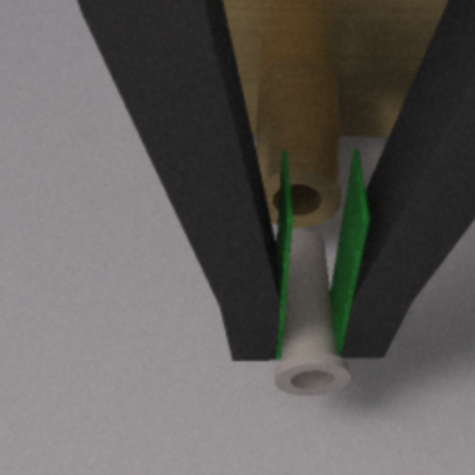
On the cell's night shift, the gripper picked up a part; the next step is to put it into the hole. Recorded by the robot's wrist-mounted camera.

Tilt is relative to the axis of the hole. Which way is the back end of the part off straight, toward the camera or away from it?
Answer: Away from the camera, by 3°.
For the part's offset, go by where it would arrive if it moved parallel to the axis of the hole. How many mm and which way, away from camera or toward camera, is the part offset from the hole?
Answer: 4 mm toward the camera.
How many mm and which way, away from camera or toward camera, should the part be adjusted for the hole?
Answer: 4 mm away from the camera.
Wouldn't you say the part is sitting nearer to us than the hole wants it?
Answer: Yes
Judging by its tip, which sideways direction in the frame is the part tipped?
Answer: Left
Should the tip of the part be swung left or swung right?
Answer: It should be swung right.
